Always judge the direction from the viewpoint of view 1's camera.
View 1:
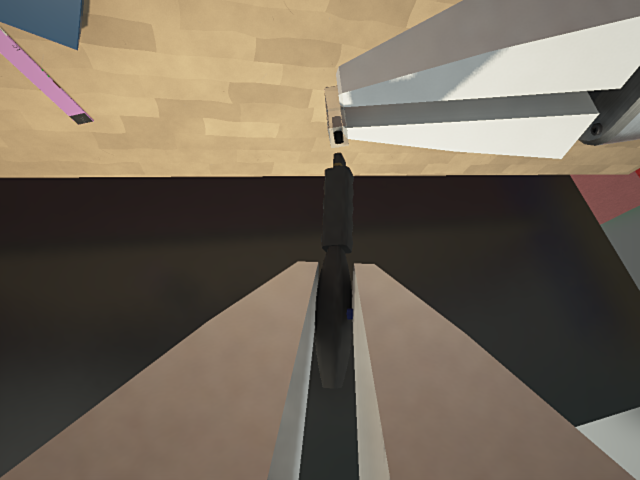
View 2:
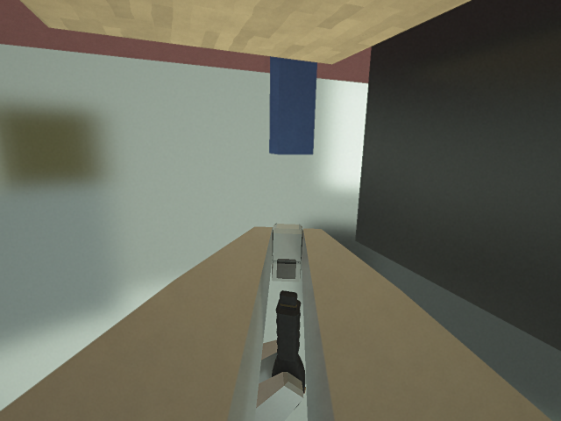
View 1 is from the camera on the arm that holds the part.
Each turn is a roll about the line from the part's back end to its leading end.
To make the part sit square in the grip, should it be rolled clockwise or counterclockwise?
clockwise

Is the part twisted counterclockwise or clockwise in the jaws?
counterclockwise
